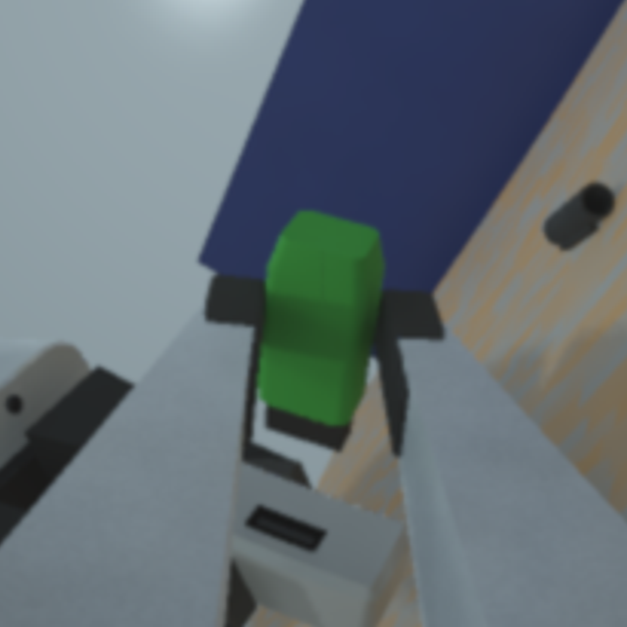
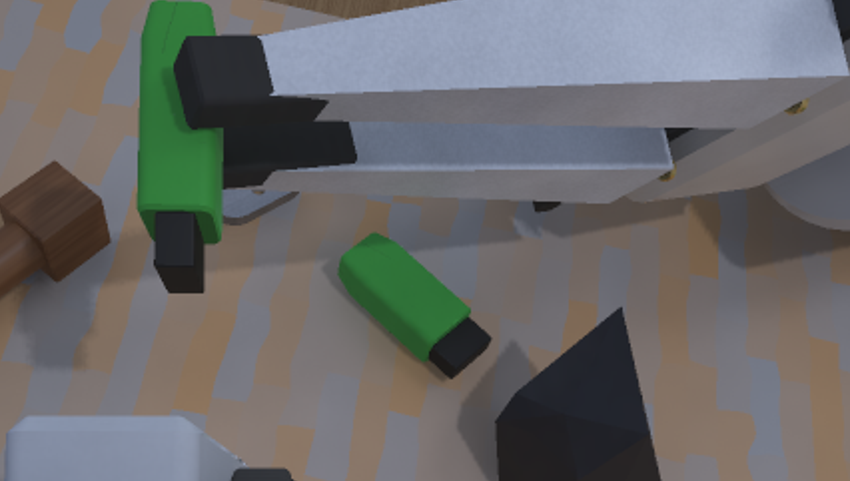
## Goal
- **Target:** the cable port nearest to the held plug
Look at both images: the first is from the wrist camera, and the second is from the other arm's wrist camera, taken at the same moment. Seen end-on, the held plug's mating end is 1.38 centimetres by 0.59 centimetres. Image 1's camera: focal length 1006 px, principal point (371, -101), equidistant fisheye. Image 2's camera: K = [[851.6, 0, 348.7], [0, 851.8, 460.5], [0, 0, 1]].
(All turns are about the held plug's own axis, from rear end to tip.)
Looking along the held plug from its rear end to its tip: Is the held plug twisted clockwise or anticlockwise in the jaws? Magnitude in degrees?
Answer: 20° clockwise

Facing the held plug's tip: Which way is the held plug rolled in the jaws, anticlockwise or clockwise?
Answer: Anticlockwise
